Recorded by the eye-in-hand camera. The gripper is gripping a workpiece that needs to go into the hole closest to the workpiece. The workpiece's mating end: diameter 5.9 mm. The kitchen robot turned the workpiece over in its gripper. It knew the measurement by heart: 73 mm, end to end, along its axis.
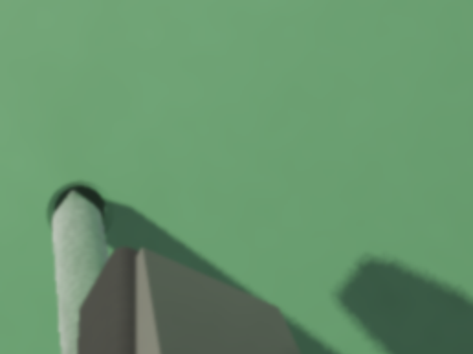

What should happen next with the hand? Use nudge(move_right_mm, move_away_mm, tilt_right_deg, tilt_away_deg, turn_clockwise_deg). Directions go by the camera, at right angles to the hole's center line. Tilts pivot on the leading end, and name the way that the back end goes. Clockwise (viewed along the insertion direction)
nudge(0.6, 2.7, -1, -1, 0)
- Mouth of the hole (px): (80, 212)
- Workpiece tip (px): (73, 194)
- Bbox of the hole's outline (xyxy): [54, 188, 106, 237]
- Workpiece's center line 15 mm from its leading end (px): (80, 246)
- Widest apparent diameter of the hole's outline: 52 px
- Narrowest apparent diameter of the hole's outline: 49 px
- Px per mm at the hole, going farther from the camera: 7.5
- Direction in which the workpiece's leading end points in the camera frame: [-0.07, -0.19, 0.98]

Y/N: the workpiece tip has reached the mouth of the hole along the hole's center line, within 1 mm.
Yes
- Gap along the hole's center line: 0.2 mm
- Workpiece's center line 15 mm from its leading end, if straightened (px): (78, 245)
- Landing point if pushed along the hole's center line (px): (73, 193)
